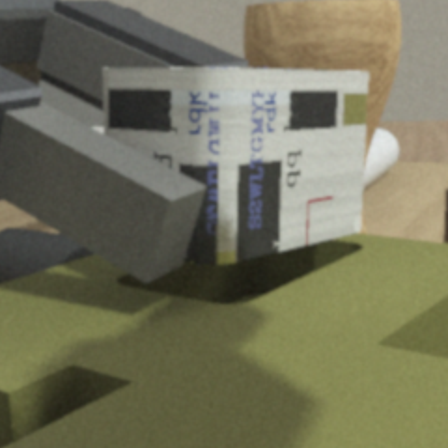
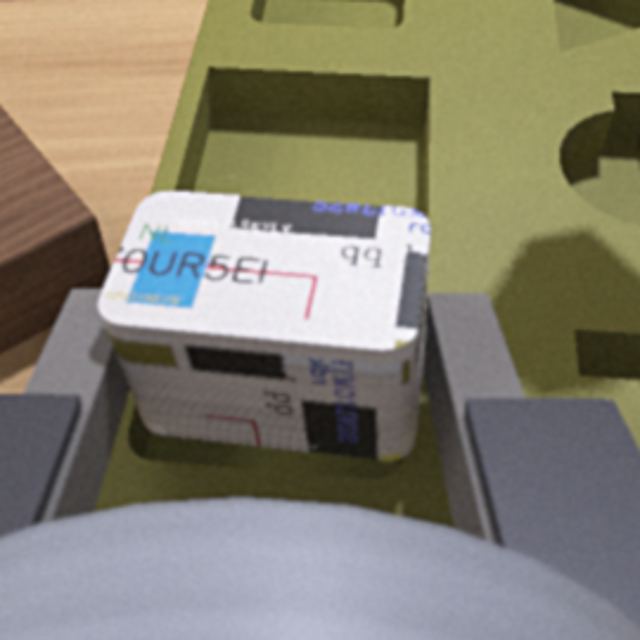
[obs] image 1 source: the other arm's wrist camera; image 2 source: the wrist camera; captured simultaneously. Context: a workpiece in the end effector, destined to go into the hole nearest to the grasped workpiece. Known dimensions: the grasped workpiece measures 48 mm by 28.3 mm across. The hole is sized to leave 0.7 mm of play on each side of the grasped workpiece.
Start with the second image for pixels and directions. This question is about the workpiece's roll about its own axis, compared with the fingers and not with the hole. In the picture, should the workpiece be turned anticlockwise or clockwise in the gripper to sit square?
anticlockwise
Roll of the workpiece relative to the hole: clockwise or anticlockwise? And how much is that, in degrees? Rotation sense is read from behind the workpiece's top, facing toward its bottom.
Clockwise, 5°
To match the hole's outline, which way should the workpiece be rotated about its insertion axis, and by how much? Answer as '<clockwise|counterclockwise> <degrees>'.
counterclockwise 5
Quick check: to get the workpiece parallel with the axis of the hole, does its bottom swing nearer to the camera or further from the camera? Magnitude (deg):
Further, 1°
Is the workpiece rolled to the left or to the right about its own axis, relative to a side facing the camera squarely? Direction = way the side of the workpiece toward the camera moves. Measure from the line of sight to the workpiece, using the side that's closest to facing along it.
Left
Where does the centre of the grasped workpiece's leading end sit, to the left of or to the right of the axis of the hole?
Right
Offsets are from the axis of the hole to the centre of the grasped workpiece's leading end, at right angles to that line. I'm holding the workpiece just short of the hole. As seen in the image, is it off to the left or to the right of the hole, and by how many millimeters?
To the right, 3.0 mm
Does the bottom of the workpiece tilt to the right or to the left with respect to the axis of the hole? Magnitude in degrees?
Right, 3°
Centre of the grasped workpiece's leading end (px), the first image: (239, 236)
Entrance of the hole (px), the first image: (246, 262)
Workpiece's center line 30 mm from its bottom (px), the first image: (242, 74)
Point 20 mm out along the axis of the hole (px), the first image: (244, 160)
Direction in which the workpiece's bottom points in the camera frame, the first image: [-0.01, 0.98, 0.21]
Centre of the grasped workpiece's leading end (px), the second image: (286, 378)
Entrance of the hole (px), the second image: (271, 397)
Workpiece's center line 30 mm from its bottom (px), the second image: (267, 267)
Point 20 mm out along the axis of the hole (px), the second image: (265, 332)
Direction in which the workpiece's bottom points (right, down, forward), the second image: [0.08, 0.65, 0.76]
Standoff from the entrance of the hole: 5.8 mm
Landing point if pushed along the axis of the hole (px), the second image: (287, 396)
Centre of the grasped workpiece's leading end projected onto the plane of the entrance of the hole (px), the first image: (240, 265)
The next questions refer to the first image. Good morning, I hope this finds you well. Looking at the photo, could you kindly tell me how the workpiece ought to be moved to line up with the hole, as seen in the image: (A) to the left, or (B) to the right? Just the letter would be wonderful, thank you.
B
